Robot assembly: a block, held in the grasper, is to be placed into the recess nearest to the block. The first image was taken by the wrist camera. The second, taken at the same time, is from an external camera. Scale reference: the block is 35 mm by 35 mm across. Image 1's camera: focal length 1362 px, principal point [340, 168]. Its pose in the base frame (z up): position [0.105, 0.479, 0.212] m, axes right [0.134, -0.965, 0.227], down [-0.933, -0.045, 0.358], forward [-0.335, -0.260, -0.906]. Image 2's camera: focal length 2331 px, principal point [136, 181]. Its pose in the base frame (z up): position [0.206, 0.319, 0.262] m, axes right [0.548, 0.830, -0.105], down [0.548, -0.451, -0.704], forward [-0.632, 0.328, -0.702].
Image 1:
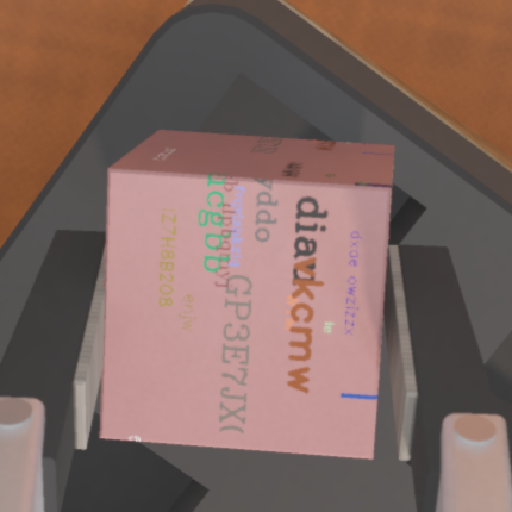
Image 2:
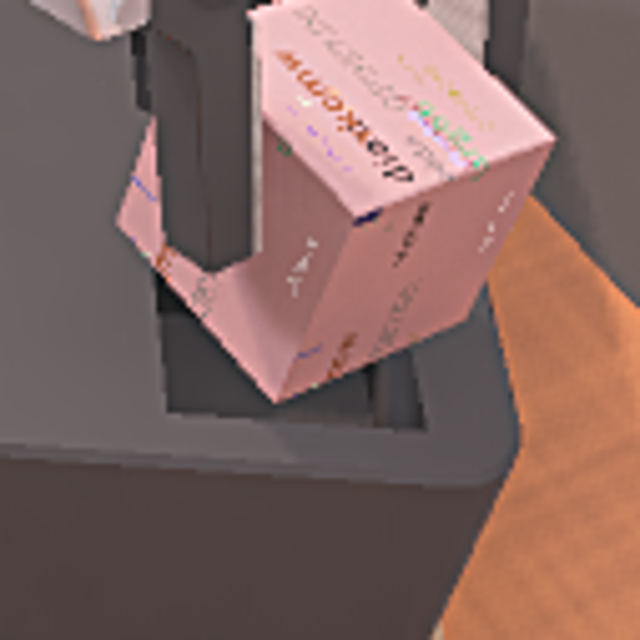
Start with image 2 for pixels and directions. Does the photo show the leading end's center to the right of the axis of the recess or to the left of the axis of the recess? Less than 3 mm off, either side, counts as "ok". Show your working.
Leading end at [291, 273], recess at [283, 322]
Gap along the axis ≈ 10.0 mm
Pushed straight in, it lands at [274, 322]
Its miss has a component of 8.9 px left
Scale that way ≈ 7.2 px/mm
Offset = 8.9 / 7.2 = 1.2 mm
So: ok
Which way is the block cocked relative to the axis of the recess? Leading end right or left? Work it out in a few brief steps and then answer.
Leading end at [291, 273]
30 mm back along its center line: [358, 114]
If it were straight, that would be at [345, 113]
The difference has a component of 12.4 px right
At about 7.86 px/mm, that's 12.4 / 7.86 = 1.6 mm
Its tail end leans asin(1.6 / 30) = 3° that way, so its leading end points left
So: Left
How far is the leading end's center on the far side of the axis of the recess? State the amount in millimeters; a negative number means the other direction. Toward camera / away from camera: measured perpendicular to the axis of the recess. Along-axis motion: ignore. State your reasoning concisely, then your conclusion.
Image 2: leading end at [291, 273], recess at [283, 322]
Image 1: leading end at [270, 252], recess at [266, 231]
Let g be the gap along the axis, d the offset away from image 2's camera, and s the offset to the right in image 2
s ≈ -1.2 mm
In image 2 it looks 6.7 mm out along the axis: 0.71 g + 0.71 d = 6.7
In image 1 it looks 1.3 mm across the axis (right is positive): -0.68 d - 0.73 s = 1.3
Solving: g = 10.1 mm, d = -0.6 mm
So: -0.6
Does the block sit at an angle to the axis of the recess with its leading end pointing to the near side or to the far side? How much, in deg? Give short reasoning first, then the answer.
If it were straight, the block would be seen about 46° from end-on
It's seen about 47° from end-on
Its tail end leans 47 - 46 = 1° to the far side, so its leading end points to the near side
So: Near side, 1 degree
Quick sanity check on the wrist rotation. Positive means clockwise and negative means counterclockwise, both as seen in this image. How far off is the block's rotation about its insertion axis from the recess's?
-33°
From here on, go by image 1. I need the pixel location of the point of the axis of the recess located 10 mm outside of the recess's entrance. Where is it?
[262, 247]
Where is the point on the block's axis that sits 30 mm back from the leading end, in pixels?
[246, 305]
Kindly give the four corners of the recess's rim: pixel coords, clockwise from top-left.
[240, 72], [427, 208], [292, 383], [107, 254]
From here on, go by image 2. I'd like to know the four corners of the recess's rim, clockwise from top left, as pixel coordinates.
[148, 219], [389, 240], [427, 432], [167, 413]
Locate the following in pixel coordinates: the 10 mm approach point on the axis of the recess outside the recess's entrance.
[300, 273]
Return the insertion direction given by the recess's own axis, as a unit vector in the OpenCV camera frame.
[-0.19, 0.71, 0.68]
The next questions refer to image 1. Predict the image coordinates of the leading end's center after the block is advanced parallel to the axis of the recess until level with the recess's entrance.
[274, 235]
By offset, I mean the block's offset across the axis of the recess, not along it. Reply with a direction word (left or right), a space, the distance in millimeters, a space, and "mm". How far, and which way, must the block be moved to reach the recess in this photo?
left 1.2 mm
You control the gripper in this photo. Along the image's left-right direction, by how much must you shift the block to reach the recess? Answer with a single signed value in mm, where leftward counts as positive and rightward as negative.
+1.2 mm
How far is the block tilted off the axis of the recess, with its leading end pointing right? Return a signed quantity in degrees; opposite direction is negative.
3
